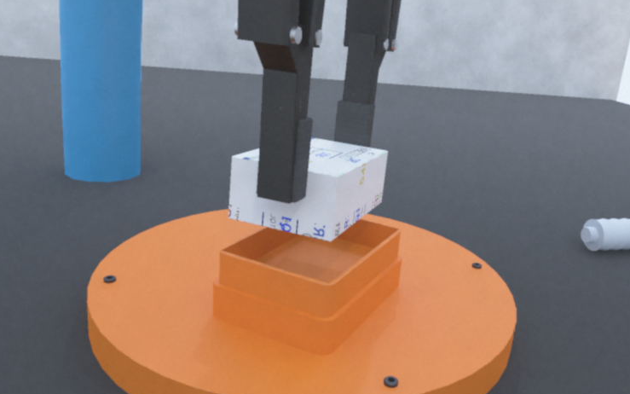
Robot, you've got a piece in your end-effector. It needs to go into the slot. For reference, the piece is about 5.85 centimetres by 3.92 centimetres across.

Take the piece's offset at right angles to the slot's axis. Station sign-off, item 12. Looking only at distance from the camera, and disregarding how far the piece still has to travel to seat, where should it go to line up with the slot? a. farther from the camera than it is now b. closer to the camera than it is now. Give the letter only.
a
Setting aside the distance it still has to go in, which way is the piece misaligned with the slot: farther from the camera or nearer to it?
Nearer
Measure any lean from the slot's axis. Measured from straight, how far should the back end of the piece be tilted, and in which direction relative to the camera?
2°, toward the camera
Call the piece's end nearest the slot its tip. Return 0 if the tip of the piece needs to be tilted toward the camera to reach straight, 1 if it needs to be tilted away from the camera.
1
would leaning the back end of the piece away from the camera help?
no
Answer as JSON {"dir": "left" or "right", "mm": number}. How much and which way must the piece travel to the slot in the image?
{"dir": "right", "mm": 3.1}
